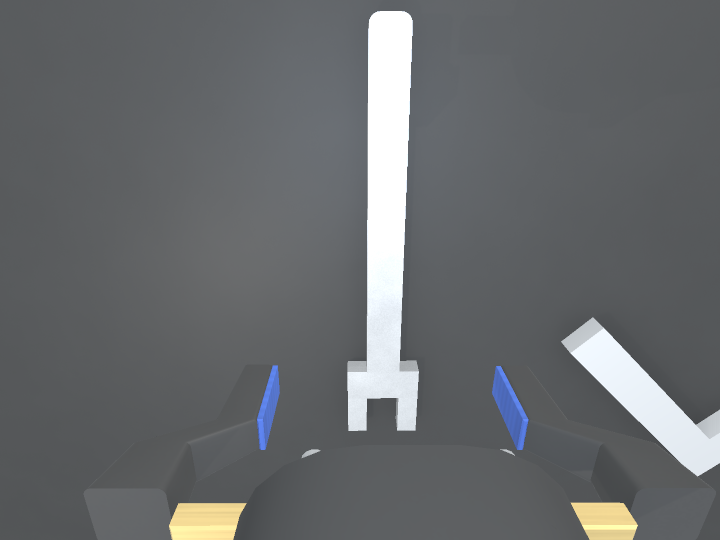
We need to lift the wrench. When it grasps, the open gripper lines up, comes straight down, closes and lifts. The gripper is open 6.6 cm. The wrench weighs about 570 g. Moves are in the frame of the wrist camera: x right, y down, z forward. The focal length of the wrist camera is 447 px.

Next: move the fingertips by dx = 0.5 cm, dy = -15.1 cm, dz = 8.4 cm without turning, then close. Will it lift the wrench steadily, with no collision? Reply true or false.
false

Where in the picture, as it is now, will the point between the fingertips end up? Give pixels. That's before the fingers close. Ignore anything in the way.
(387, 32)
